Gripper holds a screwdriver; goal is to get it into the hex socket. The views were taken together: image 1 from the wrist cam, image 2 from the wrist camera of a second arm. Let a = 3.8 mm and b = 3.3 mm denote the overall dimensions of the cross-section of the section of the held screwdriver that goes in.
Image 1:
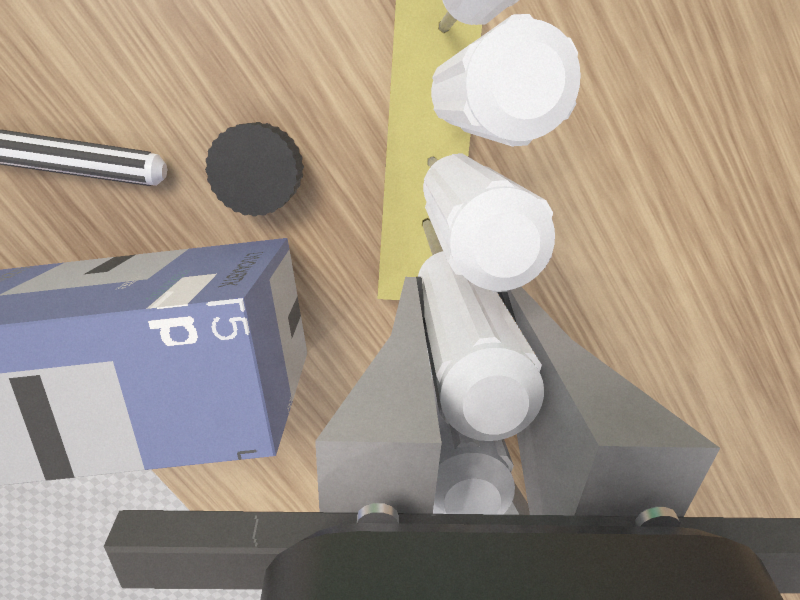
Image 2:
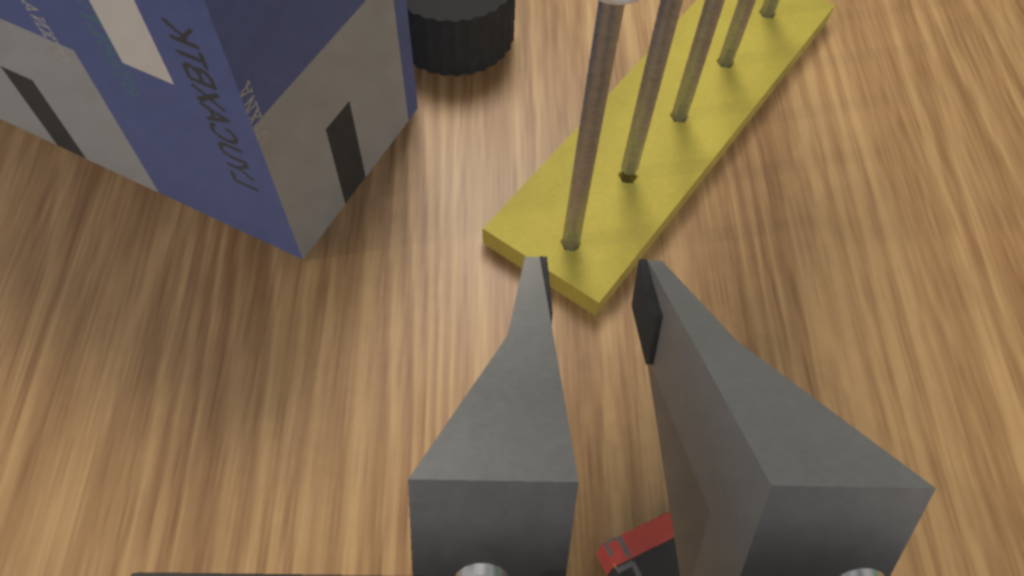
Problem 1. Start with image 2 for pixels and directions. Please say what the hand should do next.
It's lined up and straight, so push it straight in.
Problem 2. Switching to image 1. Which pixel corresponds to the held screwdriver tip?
(427, 224)
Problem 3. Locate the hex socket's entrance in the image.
(427, 223)
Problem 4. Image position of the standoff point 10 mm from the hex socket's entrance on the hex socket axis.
(429, 228)
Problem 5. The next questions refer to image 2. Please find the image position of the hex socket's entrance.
(627, 175)
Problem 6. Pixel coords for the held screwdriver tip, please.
(629, 169)
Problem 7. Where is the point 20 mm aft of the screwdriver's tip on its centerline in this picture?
(645, 104)
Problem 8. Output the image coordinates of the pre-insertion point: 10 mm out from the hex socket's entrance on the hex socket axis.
(635, 146)
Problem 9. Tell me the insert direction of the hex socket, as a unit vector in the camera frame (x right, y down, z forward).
[-0.03, 0.50, 0.86]
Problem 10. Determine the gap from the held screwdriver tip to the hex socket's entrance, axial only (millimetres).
2
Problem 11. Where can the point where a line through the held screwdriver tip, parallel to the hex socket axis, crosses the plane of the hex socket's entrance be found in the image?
(627, 175)
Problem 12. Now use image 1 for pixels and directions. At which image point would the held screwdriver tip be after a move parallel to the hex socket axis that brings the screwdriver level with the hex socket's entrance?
(427, 223)
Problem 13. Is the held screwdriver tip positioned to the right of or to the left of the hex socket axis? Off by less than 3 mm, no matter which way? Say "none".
none
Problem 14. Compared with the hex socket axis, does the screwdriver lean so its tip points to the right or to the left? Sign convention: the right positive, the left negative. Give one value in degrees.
0
